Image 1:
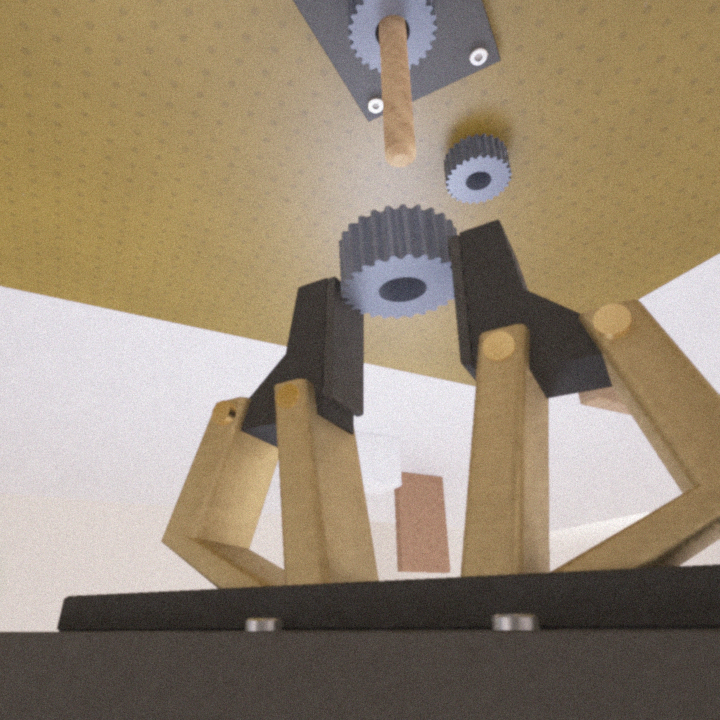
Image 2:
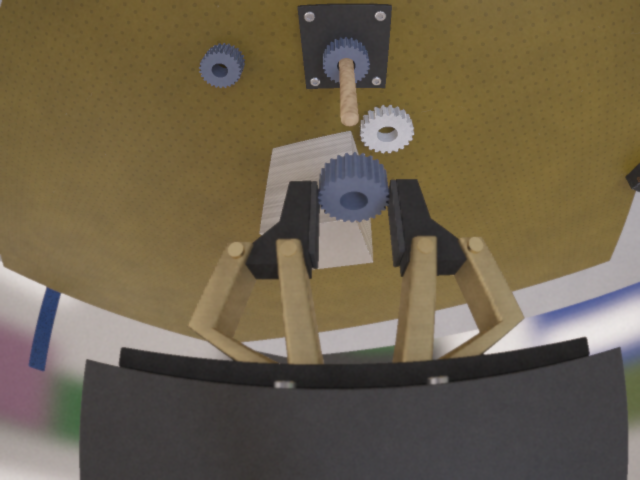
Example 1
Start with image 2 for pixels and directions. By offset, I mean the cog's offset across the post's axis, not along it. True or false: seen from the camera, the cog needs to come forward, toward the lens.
True
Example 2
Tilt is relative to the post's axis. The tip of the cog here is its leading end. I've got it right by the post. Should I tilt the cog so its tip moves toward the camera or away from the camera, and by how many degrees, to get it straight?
Tip toward the camera, 4°
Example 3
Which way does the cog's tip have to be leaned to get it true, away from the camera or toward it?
Toward
